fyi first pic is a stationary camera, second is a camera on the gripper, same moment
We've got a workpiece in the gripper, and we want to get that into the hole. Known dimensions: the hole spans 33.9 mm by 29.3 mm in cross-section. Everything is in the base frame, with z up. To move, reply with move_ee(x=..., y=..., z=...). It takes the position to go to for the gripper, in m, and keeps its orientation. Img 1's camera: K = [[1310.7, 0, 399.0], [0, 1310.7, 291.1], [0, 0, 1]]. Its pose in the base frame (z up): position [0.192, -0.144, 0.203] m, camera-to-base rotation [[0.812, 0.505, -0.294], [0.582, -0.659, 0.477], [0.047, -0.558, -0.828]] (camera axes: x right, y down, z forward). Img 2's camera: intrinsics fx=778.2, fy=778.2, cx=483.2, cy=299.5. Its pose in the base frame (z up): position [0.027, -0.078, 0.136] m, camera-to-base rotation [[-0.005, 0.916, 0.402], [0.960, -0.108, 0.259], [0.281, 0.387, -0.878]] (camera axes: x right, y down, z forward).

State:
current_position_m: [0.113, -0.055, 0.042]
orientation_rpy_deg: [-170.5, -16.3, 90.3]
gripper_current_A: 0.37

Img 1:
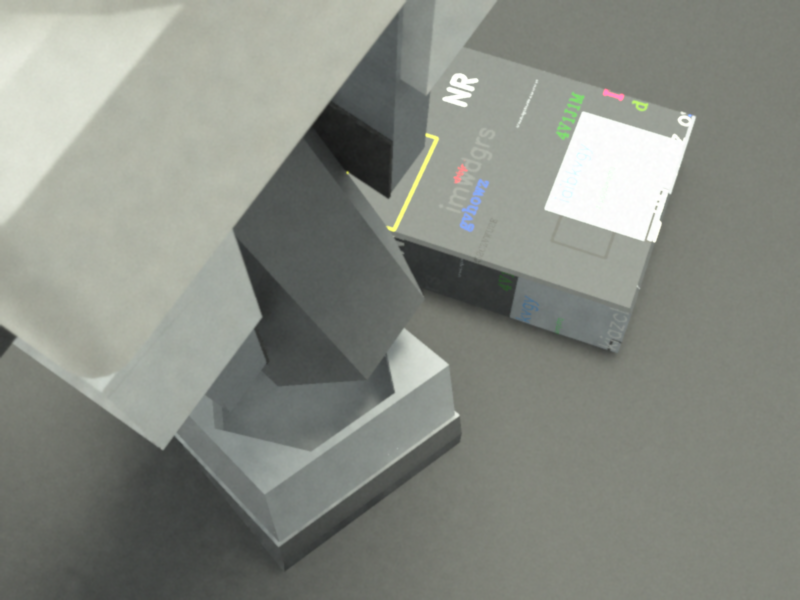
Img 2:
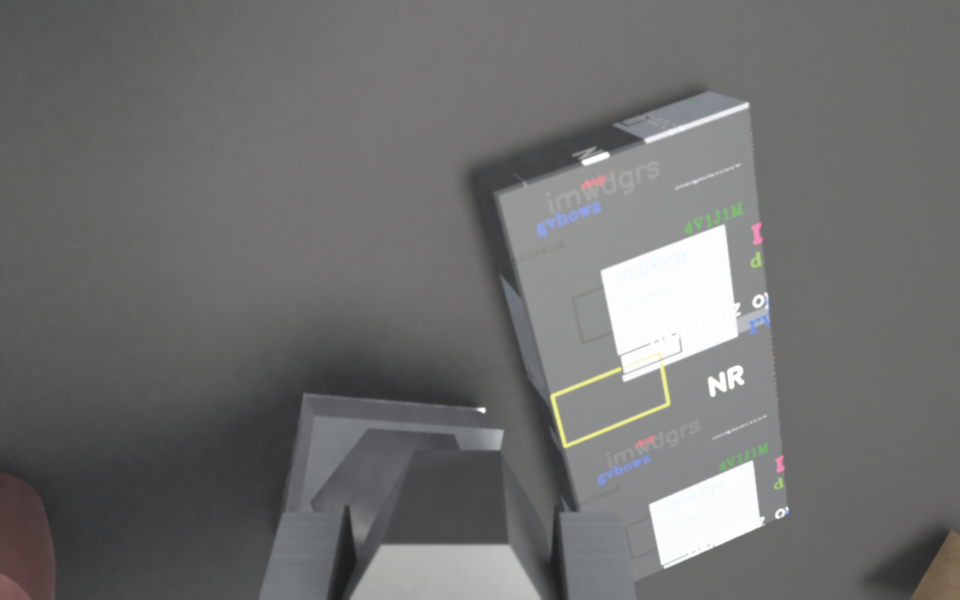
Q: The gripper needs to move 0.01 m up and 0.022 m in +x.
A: move_ee(x=0.135, y=-0.055, z=0.052)
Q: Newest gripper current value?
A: 0.37 A
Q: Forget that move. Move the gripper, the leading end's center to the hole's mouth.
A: move_ee(x=0.113, y=-0.064, z=0.034)
